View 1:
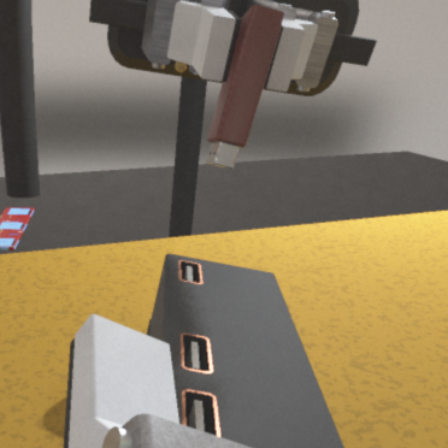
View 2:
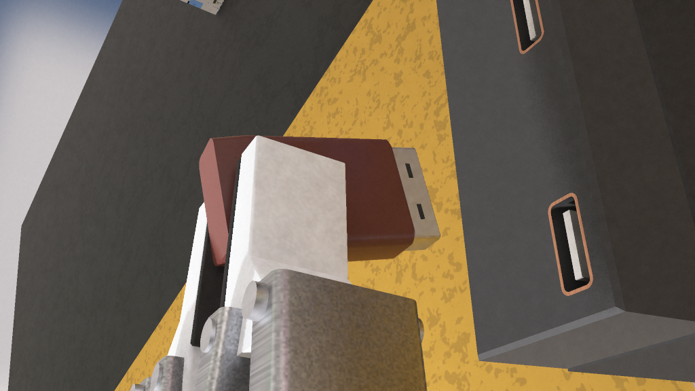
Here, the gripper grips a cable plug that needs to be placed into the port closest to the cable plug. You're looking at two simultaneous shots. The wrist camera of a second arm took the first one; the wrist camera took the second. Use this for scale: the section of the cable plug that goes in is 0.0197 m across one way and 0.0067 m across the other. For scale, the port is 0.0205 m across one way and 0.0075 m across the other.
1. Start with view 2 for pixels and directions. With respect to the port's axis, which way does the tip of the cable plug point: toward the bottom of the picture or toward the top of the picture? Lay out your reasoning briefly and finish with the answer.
Tip at [419, 198]
30 mm back along its center line: [278, 200]
If it were straight, that would be at [278, 168]
The difference has a component of 31.3 px toward the bottom of the picture
At about 5.64 px/mm, that's 31.3 / 5.64 = 5.5 mm
Its rear end leans asin(5.5 / 30) = 11° that way, so its tip points toward the top of the picture
So: Up

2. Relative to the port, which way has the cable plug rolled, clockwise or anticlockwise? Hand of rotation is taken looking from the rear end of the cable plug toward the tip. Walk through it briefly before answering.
Across its tip, its midline runs from [407, 154] to [433, 244]
Matched to the port, that would run from [408, 153] to [432, 245]
So it's rolled about 2° anticlockwise
So: Anticlockwise

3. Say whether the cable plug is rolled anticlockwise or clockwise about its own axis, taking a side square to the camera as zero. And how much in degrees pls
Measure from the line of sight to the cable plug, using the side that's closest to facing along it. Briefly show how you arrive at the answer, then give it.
Across its tip, its midline runs from [407, 154] to [433, 244]
Square to the camera, that would run from [418, 148] to [420, 248]
So it's rolled about 25° anticlockwise
So: Anticlockwise, 25 degrees

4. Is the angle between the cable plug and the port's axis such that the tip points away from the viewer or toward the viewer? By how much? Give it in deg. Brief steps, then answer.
If it were straight, the cable plug would be seen about 58° from end-on
It's seen about 56° from end-on
Its rear end leans 58 - 56 = 2° toward the viewer, so its tip points away from the viewer
So: Away, 2 degrees

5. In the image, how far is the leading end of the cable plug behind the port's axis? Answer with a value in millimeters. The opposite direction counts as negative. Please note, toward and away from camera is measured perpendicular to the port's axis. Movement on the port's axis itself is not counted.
1.6

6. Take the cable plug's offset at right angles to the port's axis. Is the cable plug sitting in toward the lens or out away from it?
out
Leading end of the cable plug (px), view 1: [218, 165]
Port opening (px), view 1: [190, 271]
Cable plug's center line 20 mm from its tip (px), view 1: [238, 98]
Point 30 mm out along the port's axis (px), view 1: [211, 191]
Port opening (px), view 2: [569, 243]
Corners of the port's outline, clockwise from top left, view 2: [549, 207], [573, 194], [591, 283], [565, 293]
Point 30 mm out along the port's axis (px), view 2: [458, 221]
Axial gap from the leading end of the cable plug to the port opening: 39.1 mm
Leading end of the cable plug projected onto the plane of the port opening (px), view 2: [567, 229]
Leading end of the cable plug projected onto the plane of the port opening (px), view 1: [190, 275]
